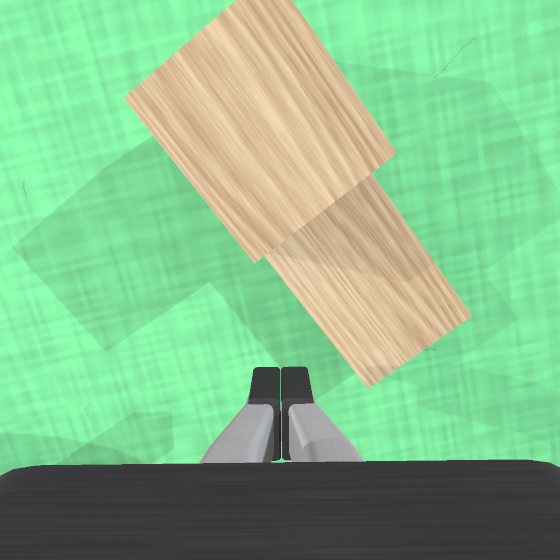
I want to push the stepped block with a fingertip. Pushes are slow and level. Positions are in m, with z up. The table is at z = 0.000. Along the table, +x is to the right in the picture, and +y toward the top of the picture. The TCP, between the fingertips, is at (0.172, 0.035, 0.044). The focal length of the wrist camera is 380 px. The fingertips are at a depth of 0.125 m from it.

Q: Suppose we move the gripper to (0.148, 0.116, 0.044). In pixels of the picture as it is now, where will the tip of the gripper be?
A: (198, 134)

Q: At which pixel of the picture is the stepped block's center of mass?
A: (298, 189)

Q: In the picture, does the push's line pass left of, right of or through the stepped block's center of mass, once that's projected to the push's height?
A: Left of it

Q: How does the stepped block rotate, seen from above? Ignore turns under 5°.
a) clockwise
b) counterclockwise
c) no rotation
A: a

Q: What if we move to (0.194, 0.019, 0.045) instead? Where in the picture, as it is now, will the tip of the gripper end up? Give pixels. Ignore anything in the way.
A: (348, 438)

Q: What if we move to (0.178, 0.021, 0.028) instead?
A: (298, 406)
